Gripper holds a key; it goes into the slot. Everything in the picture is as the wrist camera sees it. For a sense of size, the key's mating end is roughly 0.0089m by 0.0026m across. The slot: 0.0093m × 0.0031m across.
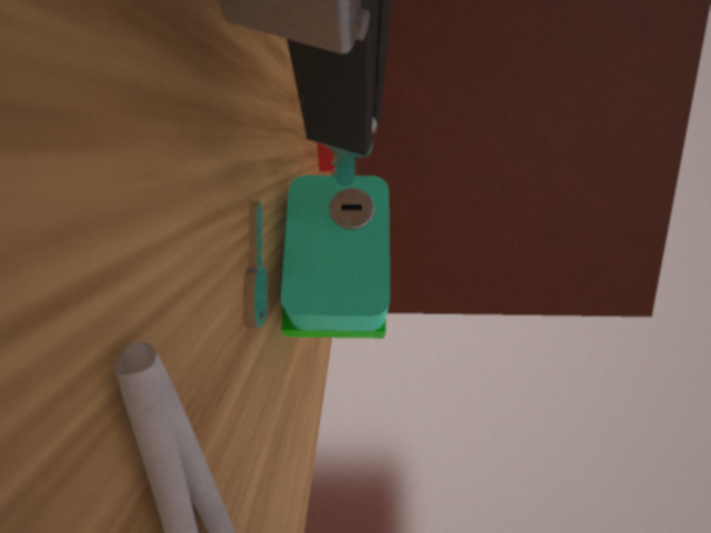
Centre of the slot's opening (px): [351, 207]
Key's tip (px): [342, 182]
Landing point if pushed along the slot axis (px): [344, 218]
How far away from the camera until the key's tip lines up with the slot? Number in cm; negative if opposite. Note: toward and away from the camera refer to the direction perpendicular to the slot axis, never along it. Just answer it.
0.53
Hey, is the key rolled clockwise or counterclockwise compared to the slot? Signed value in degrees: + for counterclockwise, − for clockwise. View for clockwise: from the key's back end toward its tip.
-19
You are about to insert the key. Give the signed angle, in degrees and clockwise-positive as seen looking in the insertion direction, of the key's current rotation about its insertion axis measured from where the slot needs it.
+19°
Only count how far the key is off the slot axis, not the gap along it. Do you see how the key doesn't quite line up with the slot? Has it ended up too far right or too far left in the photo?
It's ended up too far left.
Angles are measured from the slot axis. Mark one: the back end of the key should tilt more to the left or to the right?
left
